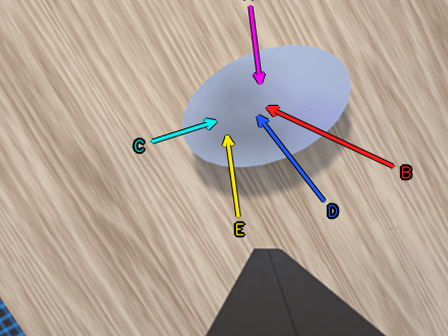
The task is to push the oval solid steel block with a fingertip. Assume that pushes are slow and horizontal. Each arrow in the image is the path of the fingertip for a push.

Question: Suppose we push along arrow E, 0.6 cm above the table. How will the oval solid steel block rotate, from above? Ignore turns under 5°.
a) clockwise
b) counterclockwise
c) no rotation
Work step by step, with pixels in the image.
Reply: The push goes from (238, 215) to (227, 136).
In the image, it goes mostly up.
The center of mass is at (264, 106).
The push's line passes left of the center of mass.
Pushing up, left of the center of mass, turns it clockwise.
Answer: a
